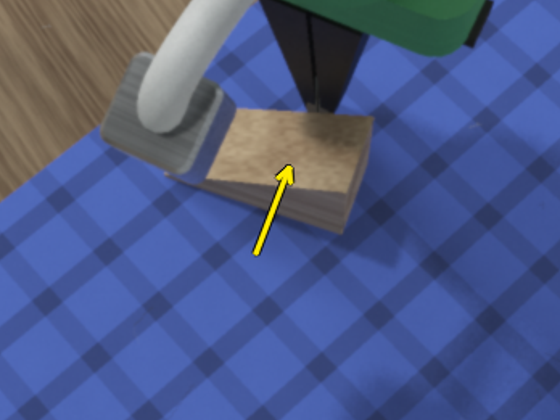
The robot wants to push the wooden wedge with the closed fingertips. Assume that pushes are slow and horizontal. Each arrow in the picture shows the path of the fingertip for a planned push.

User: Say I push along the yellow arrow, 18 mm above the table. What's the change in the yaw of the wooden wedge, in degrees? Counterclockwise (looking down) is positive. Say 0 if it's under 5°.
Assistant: 0
